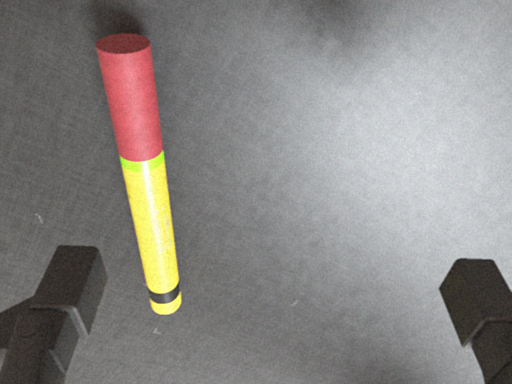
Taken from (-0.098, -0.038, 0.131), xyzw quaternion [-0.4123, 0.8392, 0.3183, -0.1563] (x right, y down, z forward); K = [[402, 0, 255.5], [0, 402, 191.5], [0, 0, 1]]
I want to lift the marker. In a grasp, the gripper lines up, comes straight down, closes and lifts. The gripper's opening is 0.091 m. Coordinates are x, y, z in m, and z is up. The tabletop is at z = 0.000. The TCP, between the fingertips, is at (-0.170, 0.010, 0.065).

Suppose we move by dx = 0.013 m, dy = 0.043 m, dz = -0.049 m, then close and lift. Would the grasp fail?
Yes

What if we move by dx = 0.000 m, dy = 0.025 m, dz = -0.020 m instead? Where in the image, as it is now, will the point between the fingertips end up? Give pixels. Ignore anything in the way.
(212, 249)
